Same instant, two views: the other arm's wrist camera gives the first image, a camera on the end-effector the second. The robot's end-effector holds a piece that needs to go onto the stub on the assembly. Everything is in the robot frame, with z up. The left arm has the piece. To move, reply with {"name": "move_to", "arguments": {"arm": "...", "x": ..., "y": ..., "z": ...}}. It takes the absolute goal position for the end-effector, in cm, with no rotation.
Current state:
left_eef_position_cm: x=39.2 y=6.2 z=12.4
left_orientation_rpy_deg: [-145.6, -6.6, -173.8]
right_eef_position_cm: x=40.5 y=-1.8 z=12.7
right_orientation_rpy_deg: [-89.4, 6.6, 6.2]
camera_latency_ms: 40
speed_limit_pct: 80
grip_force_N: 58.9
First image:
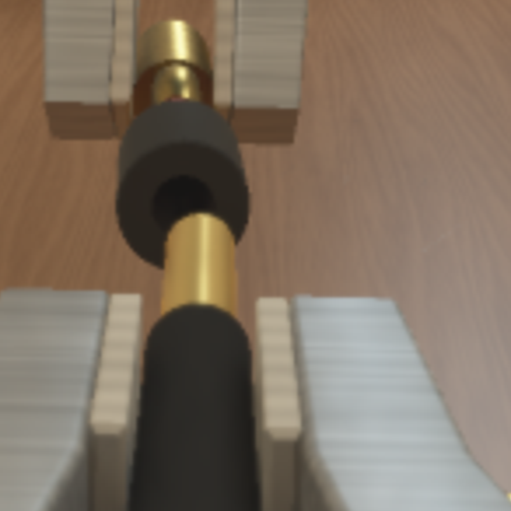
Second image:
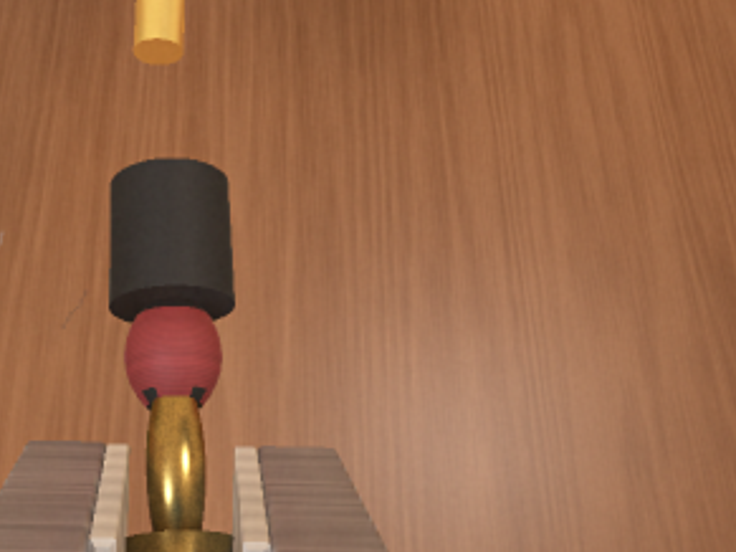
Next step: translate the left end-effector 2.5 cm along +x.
{"name": "move_to", "arguments": {"arm": "left", "x": 41.7, "y": 6.2, "z": 12.4}}
